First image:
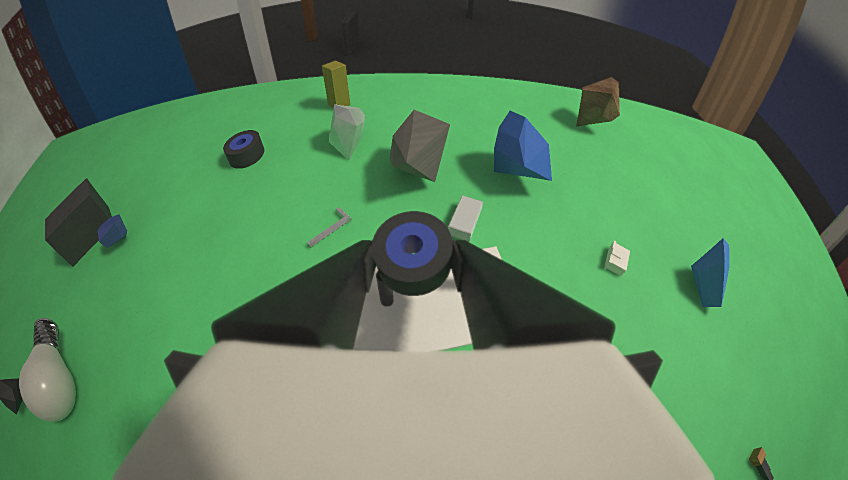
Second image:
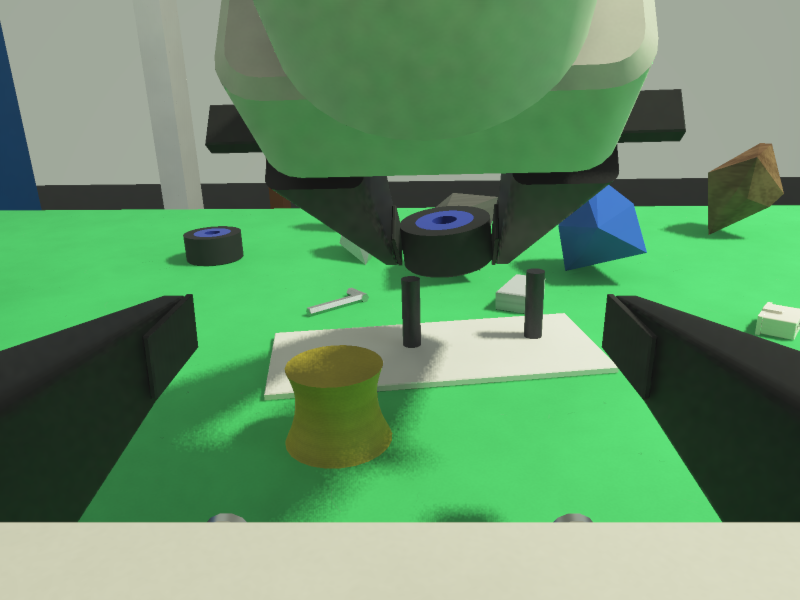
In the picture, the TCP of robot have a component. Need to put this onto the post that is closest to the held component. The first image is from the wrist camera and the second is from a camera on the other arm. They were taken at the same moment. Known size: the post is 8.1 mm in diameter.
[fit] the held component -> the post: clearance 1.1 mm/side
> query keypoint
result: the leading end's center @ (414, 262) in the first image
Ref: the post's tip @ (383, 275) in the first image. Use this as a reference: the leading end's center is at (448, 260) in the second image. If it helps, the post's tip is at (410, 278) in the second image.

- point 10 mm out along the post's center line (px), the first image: (382, 264)
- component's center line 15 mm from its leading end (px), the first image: (412, 247)
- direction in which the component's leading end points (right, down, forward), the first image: [0.08, 0.50, 0.86]
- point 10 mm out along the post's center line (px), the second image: (409, 256)
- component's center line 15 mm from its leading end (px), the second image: (445, 227)
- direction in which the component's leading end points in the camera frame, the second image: [0.12, 0.90, 0.42]
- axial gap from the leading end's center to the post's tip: 7 mm
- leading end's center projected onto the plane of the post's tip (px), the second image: (448, 276)
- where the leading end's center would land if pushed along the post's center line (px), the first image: (414, 269)
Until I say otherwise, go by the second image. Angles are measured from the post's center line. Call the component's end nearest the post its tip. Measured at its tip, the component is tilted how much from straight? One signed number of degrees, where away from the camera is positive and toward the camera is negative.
+5°
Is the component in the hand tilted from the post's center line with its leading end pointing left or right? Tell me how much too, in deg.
right, 5 degrees
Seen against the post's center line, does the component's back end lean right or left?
left
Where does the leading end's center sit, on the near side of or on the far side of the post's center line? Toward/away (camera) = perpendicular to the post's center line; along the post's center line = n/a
far side
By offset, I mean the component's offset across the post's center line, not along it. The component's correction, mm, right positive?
-16 mm
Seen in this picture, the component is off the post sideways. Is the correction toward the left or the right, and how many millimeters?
Toward the left, 16 mm
